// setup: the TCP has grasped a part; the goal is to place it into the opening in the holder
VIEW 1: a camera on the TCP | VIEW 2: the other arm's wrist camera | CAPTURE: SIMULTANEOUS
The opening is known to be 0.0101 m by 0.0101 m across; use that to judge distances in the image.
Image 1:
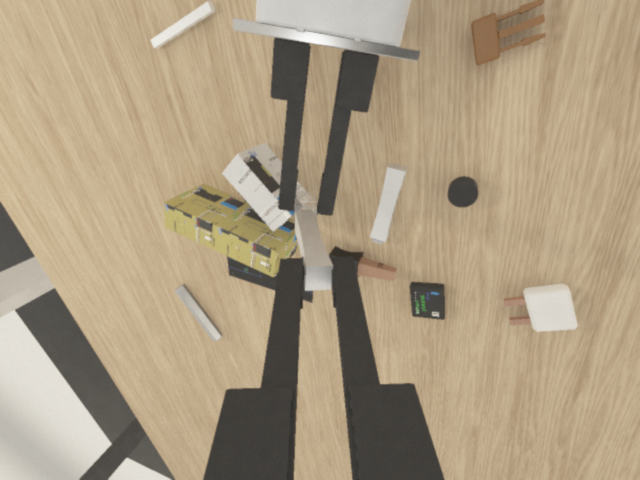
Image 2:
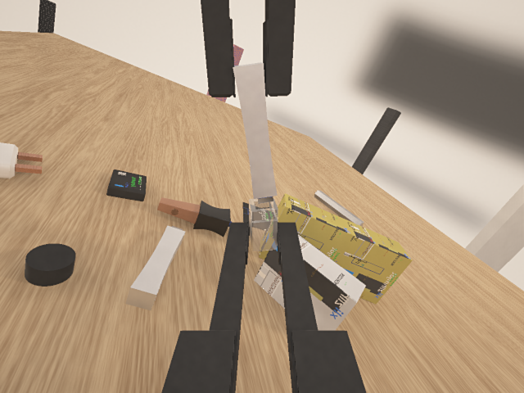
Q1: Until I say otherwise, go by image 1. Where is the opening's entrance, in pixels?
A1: (305, 216)

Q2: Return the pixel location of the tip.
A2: (303, 218)

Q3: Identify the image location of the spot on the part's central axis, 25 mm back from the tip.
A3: (307, 234)

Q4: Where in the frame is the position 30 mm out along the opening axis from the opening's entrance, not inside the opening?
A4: (305, 235)

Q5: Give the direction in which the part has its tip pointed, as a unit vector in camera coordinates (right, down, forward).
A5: [-0.15, -0.48, 0.86]

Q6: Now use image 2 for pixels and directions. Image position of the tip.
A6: (265, 199)

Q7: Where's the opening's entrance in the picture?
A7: (263, 204)

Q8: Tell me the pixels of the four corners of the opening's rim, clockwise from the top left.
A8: (254, 200), (269, 199), (272, 207), (256, 208)

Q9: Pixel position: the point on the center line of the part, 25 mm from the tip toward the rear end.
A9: (260, 161)

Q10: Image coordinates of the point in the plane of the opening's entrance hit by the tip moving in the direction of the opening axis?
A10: (265, 204)

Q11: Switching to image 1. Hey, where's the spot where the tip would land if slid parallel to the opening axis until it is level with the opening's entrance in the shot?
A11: (304, 216)

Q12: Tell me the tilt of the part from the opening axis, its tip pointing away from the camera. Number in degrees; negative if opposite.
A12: 1

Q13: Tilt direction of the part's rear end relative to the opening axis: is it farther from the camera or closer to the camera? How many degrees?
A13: 1 deg closer

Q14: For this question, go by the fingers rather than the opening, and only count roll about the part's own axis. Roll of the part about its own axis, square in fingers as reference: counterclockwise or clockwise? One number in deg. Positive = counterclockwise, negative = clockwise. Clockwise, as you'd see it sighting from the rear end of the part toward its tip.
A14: -4

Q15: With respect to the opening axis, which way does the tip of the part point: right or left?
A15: Left

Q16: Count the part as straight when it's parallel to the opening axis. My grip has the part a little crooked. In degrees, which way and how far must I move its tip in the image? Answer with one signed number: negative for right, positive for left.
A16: -7°

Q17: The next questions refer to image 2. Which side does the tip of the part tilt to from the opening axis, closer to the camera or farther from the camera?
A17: Farther

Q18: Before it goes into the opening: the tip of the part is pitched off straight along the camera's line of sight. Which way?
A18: Away from the lens

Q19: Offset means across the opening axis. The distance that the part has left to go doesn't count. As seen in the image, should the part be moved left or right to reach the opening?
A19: Left
